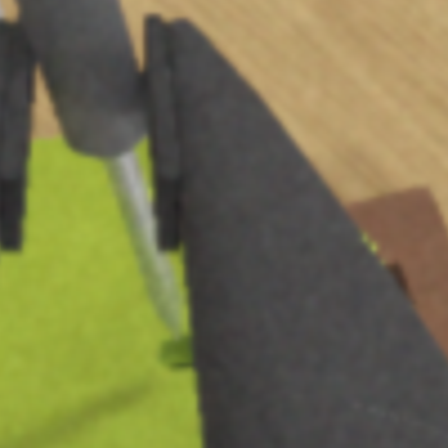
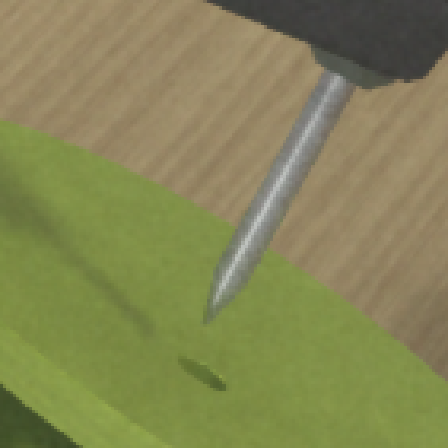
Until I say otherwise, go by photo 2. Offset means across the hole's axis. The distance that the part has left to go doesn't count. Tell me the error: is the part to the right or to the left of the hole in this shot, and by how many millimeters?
To the left, 2.6 millimeters

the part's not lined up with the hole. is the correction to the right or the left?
to the right

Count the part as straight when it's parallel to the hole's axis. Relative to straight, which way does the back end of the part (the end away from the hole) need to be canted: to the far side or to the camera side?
Camera side

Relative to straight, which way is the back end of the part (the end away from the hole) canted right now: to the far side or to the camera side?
Far side

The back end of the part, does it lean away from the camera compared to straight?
Yes

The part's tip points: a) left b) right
b

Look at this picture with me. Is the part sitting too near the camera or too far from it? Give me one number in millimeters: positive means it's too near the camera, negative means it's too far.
+1.2 mm

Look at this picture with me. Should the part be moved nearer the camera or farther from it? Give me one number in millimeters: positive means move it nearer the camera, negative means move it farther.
-1.2 mm

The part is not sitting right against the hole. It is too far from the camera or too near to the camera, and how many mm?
Too near to the camera, by 1.2 mm.
